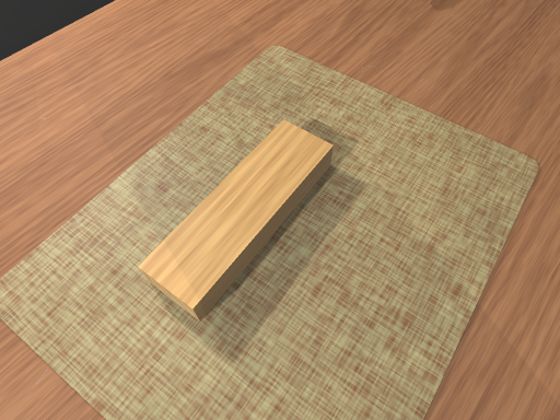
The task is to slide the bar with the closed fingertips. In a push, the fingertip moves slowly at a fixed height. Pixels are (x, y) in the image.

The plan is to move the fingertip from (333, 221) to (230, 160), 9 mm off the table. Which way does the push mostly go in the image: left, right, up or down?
left

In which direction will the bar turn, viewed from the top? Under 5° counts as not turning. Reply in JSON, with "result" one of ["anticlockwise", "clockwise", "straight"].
{"result": "anticlockwise"}
